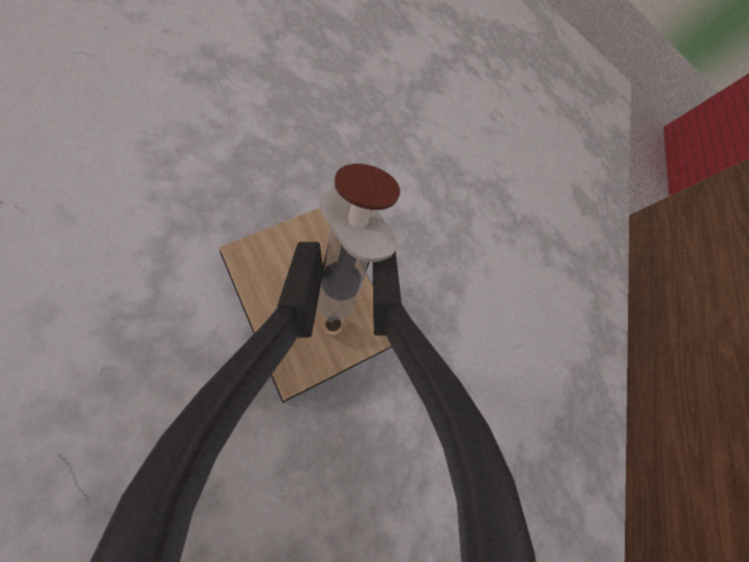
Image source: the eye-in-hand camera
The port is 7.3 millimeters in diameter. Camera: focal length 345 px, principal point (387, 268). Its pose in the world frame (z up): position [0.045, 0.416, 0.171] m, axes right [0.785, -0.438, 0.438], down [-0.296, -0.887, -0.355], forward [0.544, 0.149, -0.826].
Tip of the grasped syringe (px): (330, 319)
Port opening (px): (333, 323)
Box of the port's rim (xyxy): [325, 316, 341, 331]
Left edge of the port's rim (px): (325, 323)
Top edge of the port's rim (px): (333, 316)
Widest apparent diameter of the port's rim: 16 px
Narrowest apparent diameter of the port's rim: 15 px
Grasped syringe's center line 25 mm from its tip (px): (339, 286)
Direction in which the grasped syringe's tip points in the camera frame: [-0.27, 0.63, 0.73]
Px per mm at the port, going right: 2.1
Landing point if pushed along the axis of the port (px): (331, 320)
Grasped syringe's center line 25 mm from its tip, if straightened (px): (328, 313)
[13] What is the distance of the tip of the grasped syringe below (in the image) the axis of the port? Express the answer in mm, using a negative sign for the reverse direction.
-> -1.7
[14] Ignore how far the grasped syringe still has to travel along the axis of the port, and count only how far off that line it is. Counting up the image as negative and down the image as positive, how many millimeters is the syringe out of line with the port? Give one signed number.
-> -1.7 mm
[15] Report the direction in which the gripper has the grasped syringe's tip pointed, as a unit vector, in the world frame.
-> [0.00, -0.33, -0.94]
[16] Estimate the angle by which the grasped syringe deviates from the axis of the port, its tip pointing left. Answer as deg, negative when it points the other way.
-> 9
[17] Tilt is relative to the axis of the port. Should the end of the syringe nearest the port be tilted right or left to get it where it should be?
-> right
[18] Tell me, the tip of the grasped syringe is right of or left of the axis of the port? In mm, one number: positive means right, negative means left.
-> -1.1
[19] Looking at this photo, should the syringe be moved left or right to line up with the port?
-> It should be moved right.
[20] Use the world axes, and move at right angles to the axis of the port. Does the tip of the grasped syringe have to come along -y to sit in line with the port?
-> Yes
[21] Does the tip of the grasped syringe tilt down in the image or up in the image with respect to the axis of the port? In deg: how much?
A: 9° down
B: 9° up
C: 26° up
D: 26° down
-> D
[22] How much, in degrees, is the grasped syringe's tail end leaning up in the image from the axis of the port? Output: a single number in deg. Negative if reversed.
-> 26
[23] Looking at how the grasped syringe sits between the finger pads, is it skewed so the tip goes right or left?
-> Left
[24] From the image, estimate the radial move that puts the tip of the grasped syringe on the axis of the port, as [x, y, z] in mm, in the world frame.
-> [0.2, -2.0, 0.1]
